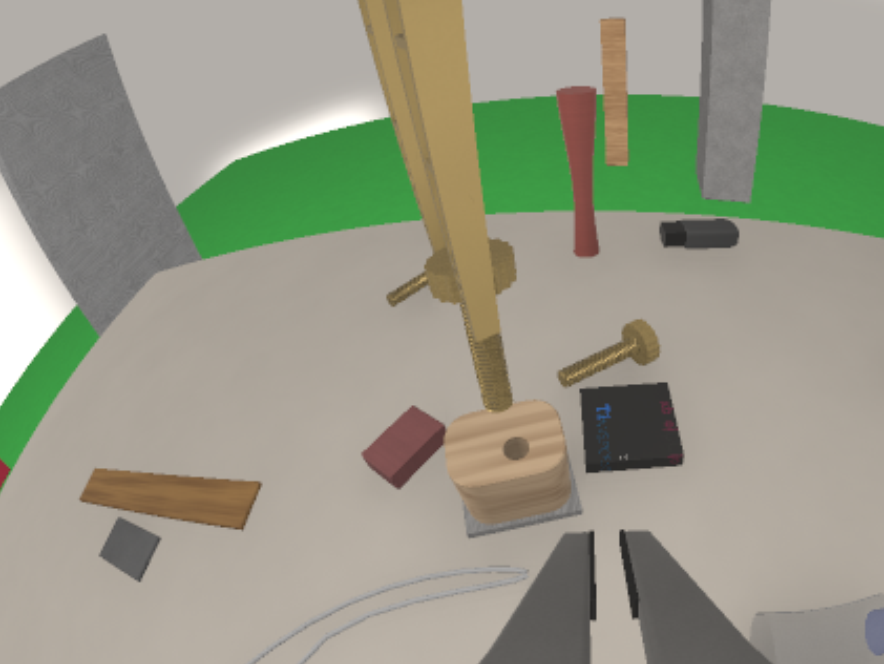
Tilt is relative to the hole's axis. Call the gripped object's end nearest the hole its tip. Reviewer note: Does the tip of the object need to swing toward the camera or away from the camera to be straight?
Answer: The tip needs to swing 10.7° away from the camera.

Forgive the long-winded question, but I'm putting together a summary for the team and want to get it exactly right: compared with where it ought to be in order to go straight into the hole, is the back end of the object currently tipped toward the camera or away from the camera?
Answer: Away

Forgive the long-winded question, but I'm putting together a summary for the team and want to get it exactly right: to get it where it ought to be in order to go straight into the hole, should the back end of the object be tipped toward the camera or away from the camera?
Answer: Toward

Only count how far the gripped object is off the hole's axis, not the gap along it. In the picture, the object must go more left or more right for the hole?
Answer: More right

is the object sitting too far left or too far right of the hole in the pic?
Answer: too far left

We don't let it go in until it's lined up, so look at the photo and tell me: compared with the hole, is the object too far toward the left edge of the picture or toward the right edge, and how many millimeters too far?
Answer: Toward the left edge, 1.6 mm
